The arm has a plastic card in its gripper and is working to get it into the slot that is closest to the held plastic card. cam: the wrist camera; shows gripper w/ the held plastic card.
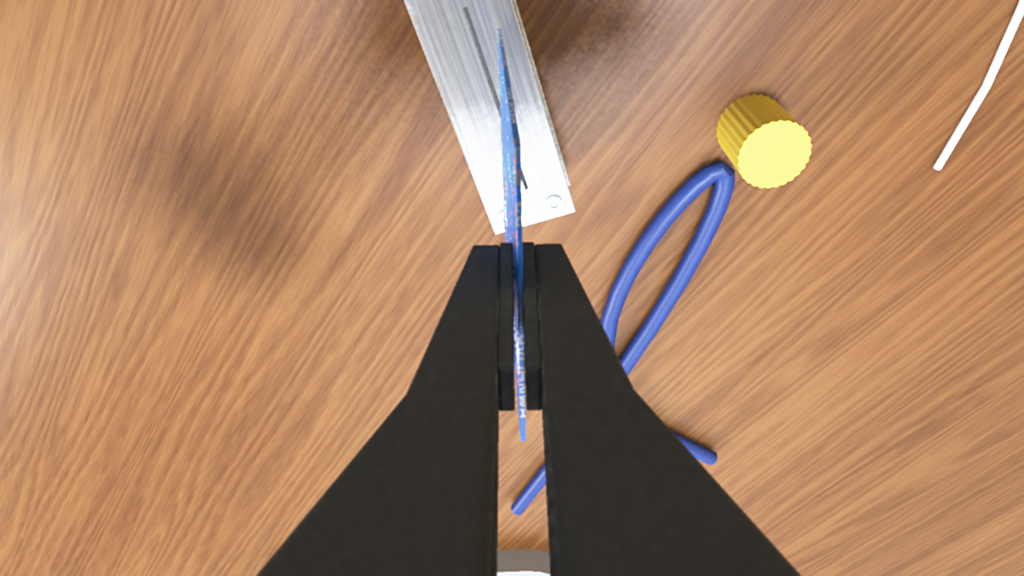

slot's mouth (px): (498, 105)
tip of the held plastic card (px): (502, 135)
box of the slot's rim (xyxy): [463, 10, 528, 187]
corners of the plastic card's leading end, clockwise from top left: (497, 34), (501, 34), (506, 221), (503, 221)
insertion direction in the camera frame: [0.00, -0.57, 0.83]
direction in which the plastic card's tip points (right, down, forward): [-0.04, -0.52, 0.85]
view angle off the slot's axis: 19 degrees
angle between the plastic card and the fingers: 4 degrees

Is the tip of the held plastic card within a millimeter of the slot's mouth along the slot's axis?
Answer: no
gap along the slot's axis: 13 mm
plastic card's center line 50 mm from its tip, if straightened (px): (500, 225)
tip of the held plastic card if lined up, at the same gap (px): (497, 121)

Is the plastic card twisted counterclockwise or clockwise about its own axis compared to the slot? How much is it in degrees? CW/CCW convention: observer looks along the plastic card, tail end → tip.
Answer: clockwise, 17 degrees

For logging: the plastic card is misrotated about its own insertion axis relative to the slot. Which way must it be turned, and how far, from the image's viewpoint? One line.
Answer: counterclockwise 17 degrees

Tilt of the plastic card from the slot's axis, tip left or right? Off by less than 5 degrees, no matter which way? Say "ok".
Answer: ok

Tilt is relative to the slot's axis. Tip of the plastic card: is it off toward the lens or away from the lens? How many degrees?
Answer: Away from the lens, 3°

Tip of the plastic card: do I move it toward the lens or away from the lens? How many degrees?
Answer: Toward the lens, 3°

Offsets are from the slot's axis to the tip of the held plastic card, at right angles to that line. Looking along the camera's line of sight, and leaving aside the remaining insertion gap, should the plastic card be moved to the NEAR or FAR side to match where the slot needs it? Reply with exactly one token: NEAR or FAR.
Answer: NEAR

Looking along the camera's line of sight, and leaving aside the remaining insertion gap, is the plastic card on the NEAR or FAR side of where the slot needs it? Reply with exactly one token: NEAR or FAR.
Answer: FAR

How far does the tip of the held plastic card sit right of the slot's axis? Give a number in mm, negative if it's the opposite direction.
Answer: 1

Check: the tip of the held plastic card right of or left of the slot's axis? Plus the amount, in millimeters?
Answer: right, 1 mm
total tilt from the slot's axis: 4 degrees
